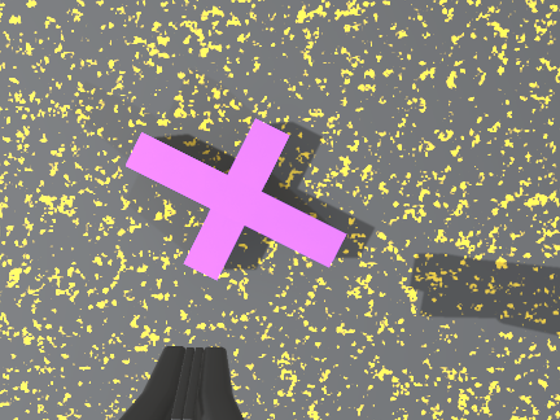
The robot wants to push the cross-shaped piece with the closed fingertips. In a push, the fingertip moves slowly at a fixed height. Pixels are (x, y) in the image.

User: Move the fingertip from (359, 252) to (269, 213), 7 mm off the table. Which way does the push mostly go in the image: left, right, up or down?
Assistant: left

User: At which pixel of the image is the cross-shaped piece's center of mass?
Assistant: (236, 199)

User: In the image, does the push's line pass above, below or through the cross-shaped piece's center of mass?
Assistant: Through it

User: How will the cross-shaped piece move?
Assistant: It slides along with almost no turn.
